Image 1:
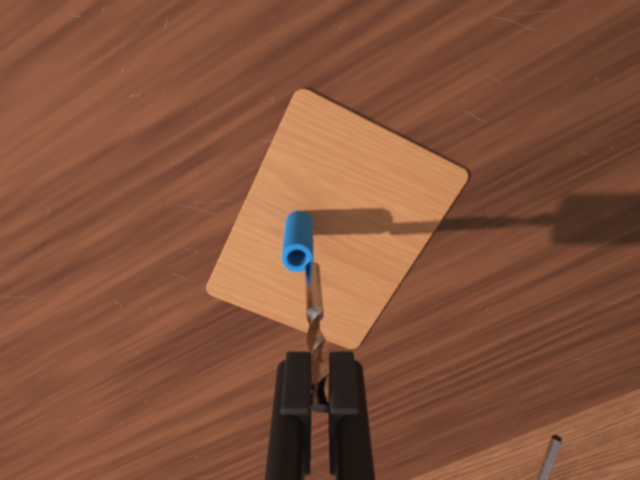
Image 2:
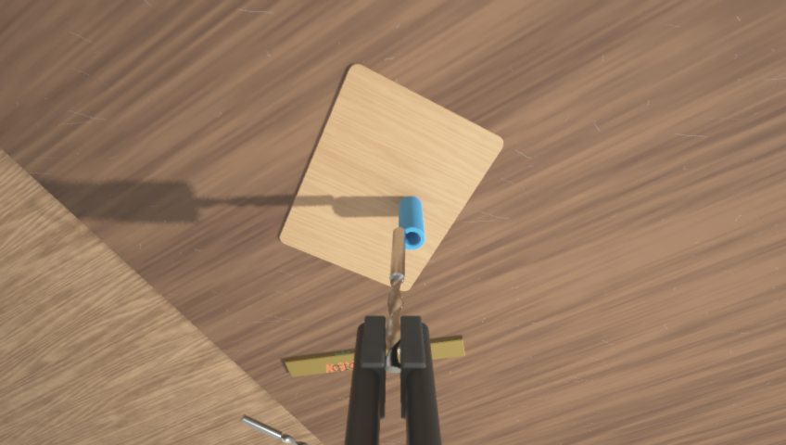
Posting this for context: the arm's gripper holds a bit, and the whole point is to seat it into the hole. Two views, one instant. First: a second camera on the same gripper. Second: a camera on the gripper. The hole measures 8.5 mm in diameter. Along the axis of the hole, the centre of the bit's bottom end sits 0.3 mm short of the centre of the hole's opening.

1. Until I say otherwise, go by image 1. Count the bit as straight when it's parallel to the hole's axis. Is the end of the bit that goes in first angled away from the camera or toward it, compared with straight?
away
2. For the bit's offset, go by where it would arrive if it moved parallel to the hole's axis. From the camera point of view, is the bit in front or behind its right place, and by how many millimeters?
Behind, 4 mm
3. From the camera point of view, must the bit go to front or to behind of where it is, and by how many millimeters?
To front, 4 mm
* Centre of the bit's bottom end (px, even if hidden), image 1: [312, 267]
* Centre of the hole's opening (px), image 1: [297, 258]
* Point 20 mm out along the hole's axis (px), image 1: [296, 282]
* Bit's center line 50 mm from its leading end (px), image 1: [316, 333]
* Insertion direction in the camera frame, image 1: [-0.02, -0.44, 0.90]
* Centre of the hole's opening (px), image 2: [411, 239]
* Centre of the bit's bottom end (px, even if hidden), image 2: [399, 232]
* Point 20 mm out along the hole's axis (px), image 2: [412, 260]
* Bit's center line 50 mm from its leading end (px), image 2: [396, 296]
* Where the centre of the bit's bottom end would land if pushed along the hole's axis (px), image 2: [399, 231]
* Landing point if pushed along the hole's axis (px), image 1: [312, 267]
